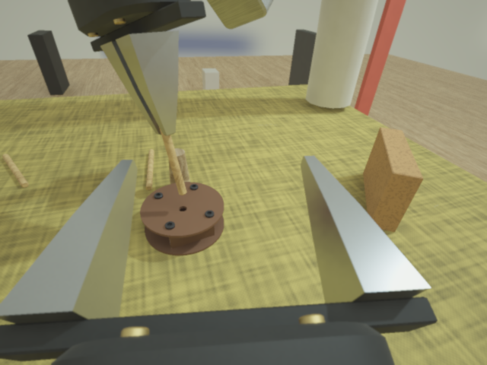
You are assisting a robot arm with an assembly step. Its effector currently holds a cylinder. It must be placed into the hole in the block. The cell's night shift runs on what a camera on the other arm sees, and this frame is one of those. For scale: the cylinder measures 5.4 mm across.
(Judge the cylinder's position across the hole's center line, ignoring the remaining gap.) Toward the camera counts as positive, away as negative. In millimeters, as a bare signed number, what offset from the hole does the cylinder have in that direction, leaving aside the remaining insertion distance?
2
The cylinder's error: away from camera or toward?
Toward the camera.
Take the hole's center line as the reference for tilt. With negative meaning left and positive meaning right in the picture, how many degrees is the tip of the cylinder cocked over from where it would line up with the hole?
8°
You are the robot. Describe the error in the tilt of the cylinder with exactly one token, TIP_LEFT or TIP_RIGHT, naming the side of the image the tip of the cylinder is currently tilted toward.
TIP_RIGHT
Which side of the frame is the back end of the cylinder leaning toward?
Left
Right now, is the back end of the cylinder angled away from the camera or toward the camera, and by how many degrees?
Away from the camera, 12 degrees
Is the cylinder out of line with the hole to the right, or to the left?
right
